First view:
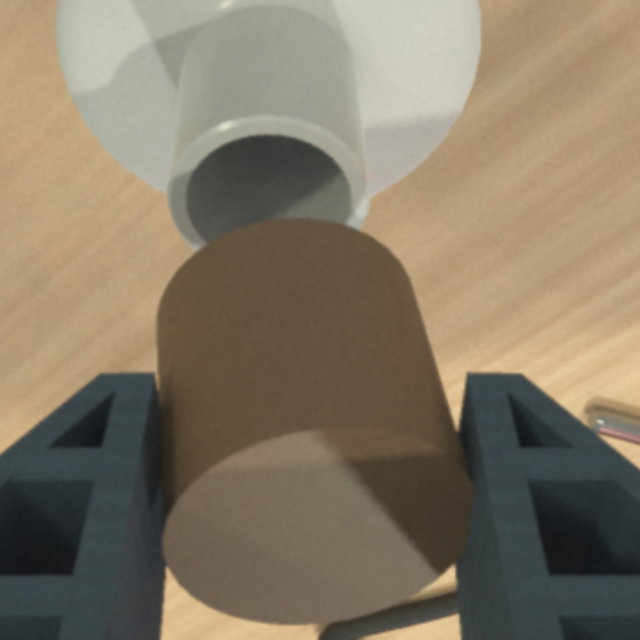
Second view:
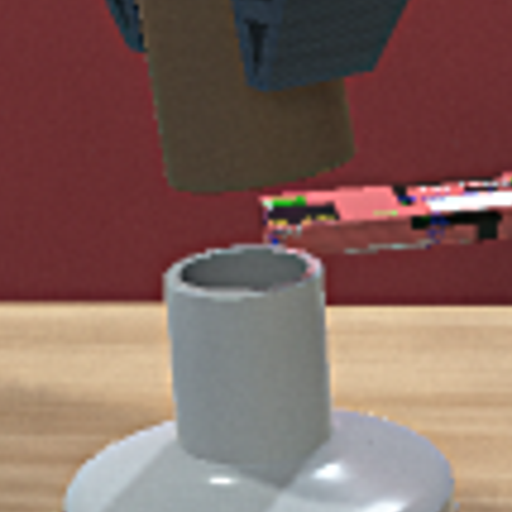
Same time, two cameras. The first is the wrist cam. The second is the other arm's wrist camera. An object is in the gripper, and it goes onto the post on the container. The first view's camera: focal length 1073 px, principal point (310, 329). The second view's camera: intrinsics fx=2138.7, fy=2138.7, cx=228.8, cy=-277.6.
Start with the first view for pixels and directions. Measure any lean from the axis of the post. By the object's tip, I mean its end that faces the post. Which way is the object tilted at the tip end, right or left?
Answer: Left
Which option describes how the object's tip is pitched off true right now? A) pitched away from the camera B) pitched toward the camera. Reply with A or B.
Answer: A
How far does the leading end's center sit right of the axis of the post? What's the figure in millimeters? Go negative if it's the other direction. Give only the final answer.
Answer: 1.6
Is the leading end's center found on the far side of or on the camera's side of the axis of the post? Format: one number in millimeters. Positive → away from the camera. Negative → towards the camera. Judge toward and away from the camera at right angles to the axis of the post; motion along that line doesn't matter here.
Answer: 4.5
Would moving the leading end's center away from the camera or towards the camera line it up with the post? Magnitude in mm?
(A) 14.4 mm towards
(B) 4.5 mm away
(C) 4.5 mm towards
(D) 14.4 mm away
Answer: C
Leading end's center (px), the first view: (286, 321)
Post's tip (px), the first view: (268, 203)
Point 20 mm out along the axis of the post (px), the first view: (267, 363)
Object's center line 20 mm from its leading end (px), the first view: (317, 501)
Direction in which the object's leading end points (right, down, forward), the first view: [-0.13, -0.67, 0.73]
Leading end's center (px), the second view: (262, 168)
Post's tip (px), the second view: (243, 269)
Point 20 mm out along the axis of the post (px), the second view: (231, 99)
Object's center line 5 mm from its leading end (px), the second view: (255, 126)
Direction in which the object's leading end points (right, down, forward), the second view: [0.16, 0.99, -0.01]
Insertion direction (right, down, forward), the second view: [0.07, 1.00, 0.05]
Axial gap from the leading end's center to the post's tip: 10.7 mm
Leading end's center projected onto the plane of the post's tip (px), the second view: (268, 257)
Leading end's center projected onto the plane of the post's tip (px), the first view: (286, 241)
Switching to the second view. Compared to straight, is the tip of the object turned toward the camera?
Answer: Yes
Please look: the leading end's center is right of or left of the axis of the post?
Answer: Right
